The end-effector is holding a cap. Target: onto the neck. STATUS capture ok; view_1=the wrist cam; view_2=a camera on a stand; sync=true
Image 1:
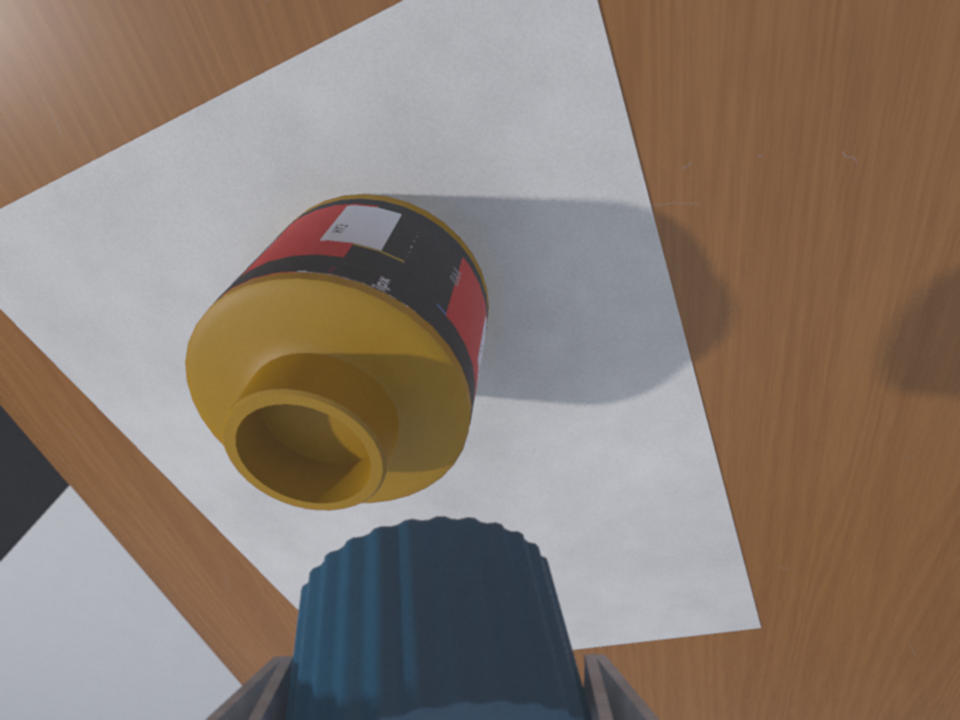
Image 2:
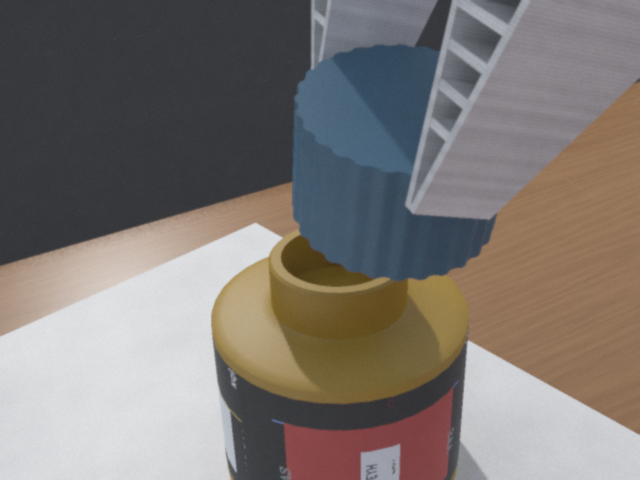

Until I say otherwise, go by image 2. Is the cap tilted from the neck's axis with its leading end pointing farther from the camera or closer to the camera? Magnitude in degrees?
13° farther
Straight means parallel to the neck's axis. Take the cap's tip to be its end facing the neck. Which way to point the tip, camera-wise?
Toward the camera.
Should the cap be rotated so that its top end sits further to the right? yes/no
no
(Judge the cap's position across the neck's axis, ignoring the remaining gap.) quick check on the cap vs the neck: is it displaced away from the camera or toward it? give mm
toward the camera, 30 mm
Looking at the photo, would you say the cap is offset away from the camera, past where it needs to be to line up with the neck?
No
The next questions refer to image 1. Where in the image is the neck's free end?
[303, 457]
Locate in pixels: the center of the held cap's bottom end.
[429, 597]
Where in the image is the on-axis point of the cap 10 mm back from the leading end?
[434, 658]
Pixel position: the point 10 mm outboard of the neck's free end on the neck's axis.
[285, 493]
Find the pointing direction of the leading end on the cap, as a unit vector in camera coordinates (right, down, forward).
[-0.15, -0.58, 0.80]
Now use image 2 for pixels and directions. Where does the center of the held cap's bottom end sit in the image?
[392, 207]
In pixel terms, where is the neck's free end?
[338, 254]
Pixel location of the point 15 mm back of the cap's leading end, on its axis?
[400, 149]
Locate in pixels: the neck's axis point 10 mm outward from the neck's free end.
[337, 220]
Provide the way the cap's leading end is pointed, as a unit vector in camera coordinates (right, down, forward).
[-0.04, 0.72, 0.69]
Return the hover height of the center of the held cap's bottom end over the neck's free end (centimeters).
3.0
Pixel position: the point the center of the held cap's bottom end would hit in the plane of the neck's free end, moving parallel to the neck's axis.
[390, 325]
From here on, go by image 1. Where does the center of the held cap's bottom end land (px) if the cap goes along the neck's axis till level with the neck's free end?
[453, 467]
